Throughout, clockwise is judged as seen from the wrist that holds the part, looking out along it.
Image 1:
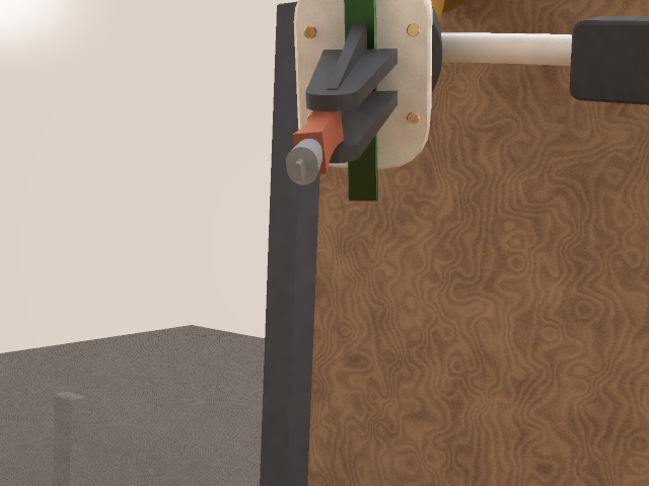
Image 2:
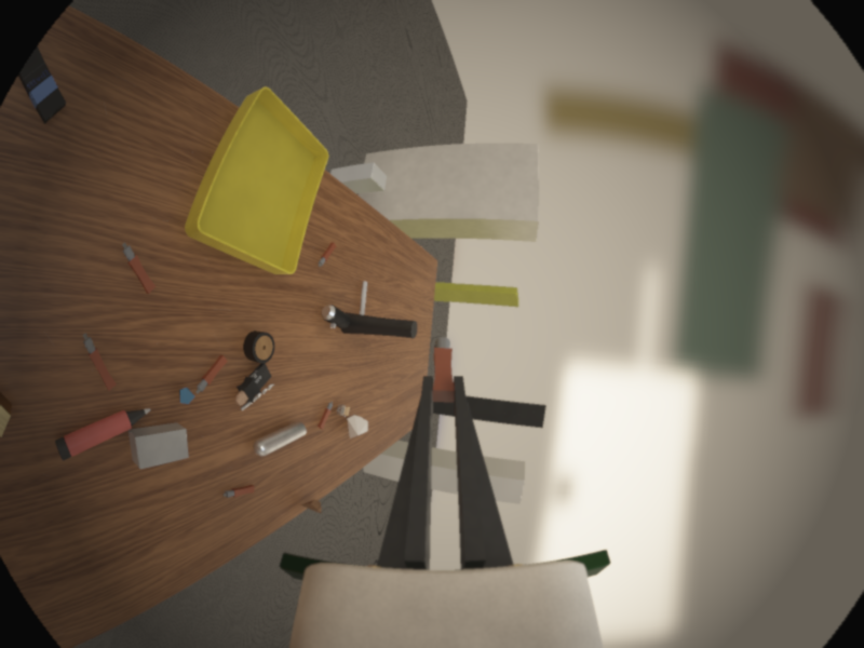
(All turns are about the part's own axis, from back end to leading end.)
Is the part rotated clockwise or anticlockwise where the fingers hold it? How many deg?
4.5° clockwise
